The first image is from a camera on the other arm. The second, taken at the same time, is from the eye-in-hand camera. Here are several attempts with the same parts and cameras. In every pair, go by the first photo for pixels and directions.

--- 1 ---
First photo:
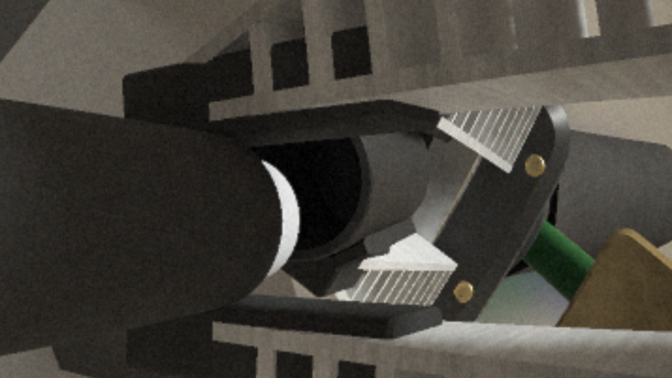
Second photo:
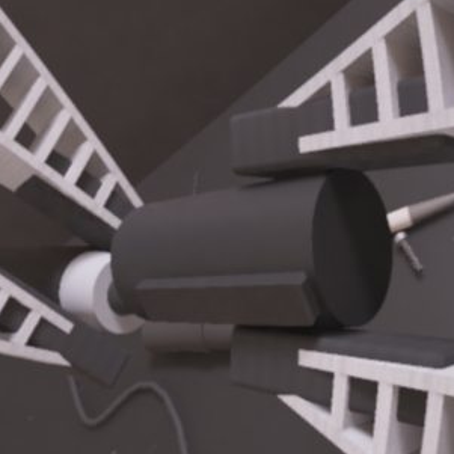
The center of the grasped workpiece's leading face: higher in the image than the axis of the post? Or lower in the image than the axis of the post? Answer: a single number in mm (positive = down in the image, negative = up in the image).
-5.1
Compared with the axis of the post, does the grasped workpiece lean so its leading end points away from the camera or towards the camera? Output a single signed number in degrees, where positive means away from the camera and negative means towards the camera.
0.6
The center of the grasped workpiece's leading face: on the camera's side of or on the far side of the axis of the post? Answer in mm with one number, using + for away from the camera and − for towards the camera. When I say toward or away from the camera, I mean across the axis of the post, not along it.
-3.4
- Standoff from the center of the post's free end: 2.8 mm

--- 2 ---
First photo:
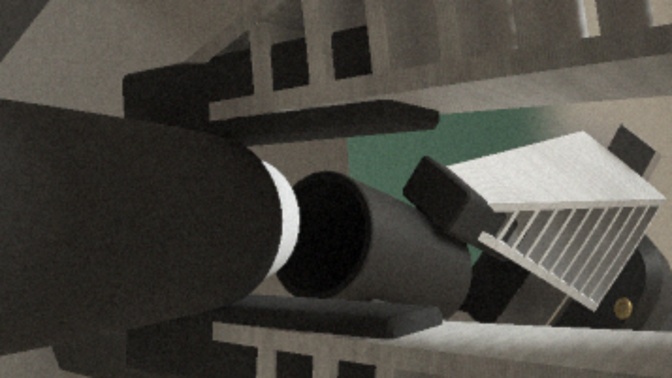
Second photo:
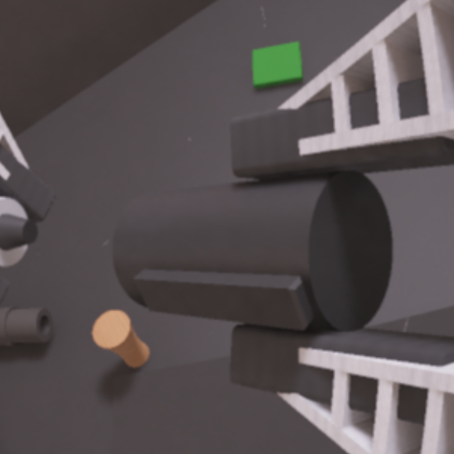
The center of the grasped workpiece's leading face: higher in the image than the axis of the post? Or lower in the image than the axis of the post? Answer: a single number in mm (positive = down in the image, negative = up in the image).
2.6
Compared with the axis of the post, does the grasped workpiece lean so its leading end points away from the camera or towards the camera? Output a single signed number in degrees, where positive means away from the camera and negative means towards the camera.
15.7
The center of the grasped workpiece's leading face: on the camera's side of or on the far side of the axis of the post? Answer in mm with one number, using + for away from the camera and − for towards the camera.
2.1
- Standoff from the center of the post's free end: 30.1 mm

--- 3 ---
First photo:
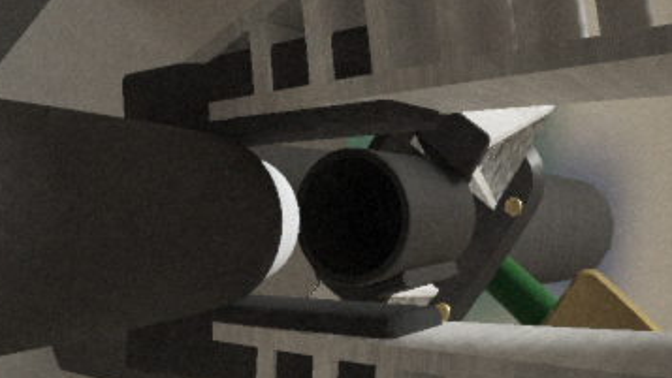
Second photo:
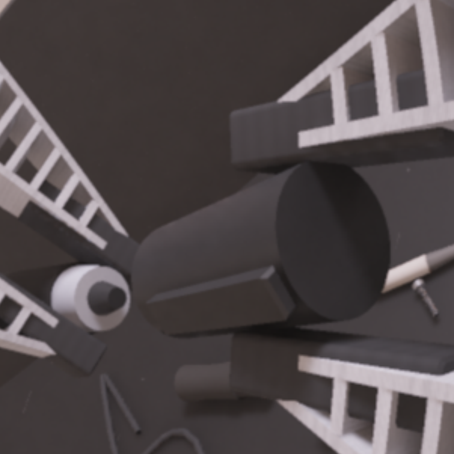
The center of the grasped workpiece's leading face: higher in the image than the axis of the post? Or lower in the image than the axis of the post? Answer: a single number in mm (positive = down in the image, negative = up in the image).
0.0
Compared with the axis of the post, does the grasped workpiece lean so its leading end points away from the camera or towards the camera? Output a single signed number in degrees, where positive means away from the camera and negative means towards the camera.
7.7
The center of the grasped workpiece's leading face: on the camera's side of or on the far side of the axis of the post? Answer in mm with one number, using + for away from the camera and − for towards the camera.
-3.9
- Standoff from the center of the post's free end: 28.0 mm

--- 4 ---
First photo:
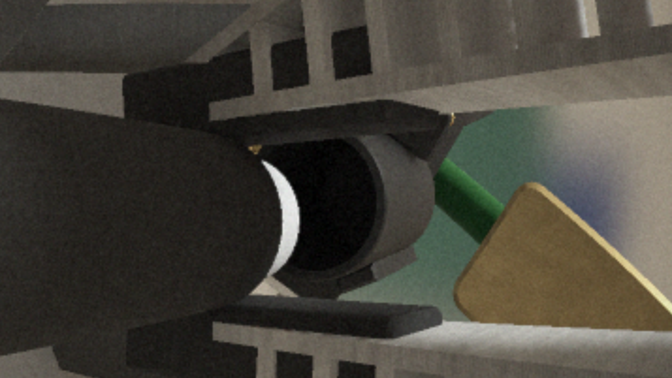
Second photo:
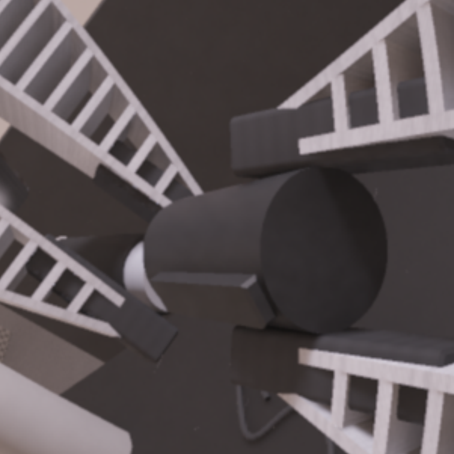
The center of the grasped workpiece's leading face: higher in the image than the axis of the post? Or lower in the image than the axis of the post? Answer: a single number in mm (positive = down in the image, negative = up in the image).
-2.3
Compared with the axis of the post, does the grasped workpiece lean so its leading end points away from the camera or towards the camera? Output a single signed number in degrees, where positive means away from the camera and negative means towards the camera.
-0.3
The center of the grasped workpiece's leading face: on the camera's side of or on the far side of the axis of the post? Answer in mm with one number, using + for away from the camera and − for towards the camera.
-4.4
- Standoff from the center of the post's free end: 7.2 mm
